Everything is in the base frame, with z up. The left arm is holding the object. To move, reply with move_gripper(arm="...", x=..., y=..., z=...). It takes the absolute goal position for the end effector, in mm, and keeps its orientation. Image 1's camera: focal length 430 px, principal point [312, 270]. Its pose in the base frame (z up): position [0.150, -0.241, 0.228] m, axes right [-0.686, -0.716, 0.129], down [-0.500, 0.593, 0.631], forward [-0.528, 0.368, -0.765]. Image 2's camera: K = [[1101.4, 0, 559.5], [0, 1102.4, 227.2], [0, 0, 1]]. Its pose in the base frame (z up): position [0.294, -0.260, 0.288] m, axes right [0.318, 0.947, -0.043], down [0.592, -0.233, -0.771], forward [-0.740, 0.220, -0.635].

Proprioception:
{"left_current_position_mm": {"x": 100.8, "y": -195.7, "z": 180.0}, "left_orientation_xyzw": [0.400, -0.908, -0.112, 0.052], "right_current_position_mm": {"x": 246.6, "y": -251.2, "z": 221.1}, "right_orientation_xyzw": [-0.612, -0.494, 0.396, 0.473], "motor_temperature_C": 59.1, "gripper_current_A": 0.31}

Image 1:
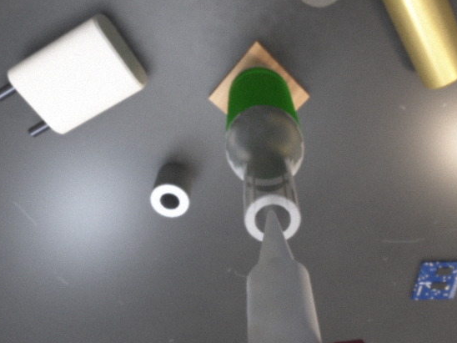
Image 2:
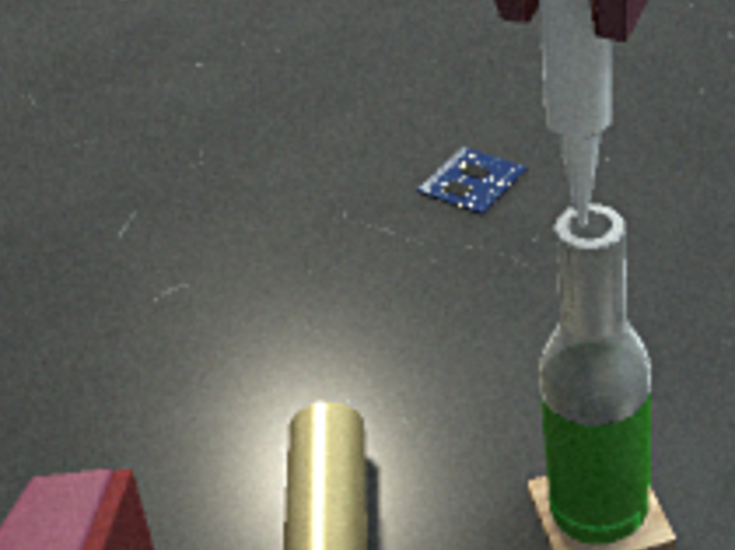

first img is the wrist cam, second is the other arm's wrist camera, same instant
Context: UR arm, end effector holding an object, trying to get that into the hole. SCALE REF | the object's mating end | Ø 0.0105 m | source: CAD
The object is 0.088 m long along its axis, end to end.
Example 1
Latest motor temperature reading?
59.1 C
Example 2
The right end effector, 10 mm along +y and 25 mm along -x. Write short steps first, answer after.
Now at {"x": 246.6, "y": -251.2, "z": 221.1}
Move by {"x": -25.0, "y": 10.0, "z": 0.0}
x: 246.6 - 25.0 = 221.6
y: -251.2 + 10.0 = -241.2
z: 221.1 + 0.0 = 221.1
So: move_gripper(arm="right", x=221.6, y=-241.2, z=221.1)
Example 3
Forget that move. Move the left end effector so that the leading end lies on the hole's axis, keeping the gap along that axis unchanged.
move_gripper(arm="left", x=96.9, y=-192.5, z=180.0)
